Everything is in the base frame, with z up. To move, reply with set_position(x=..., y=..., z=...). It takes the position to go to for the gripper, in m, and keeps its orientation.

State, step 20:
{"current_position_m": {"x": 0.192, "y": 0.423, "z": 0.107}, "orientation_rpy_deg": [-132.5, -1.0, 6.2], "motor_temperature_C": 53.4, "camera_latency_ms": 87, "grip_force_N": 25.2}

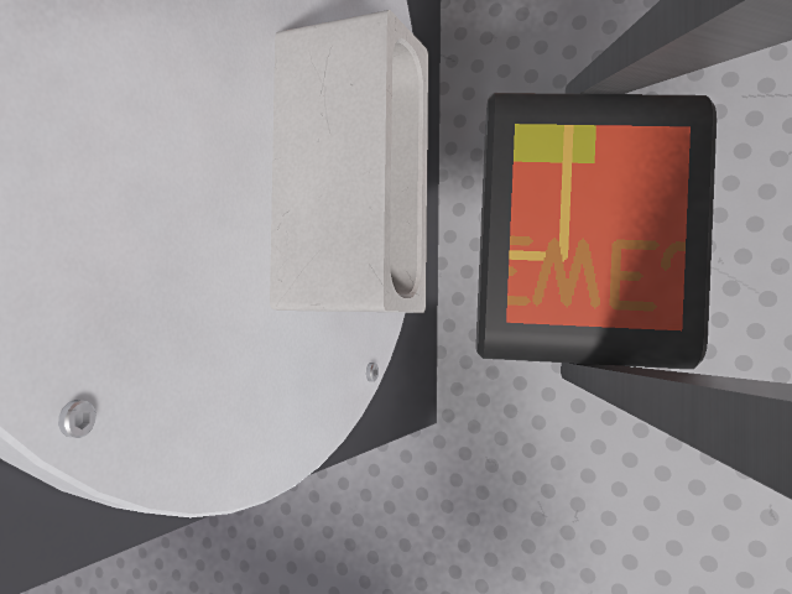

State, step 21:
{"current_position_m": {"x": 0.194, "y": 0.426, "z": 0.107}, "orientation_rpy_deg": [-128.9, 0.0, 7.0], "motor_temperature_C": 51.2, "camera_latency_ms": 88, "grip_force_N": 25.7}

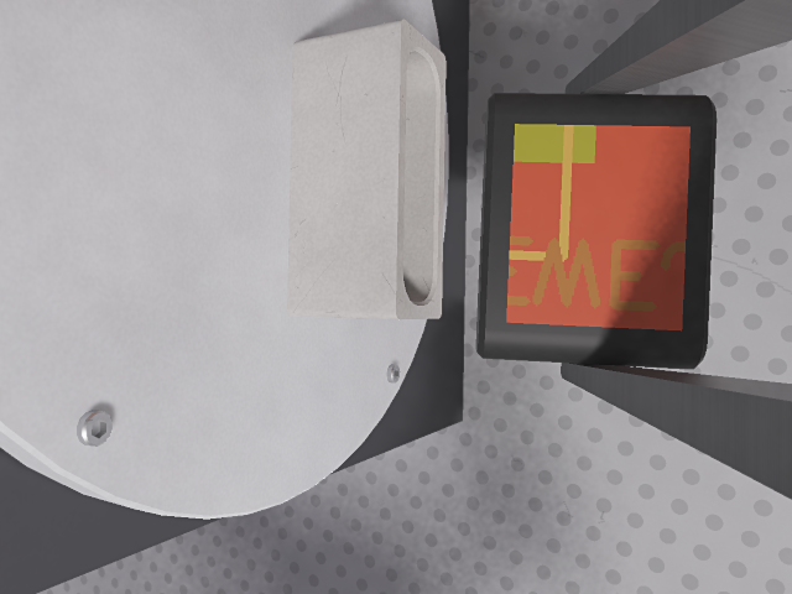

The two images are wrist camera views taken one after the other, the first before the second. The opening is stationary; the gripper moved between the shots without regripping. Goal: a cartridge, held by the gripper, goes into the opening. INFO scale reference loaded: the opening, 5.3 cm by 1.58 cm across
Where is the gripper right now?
{"x": 0.194, "y": 0.426, "z": 0.107}

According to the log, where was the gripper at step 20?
{"x": 0.192, "y": 0.423, "z": 0.107}

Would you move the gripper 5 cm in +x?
set_position(x=0.244, y=0.426, z=0.107)
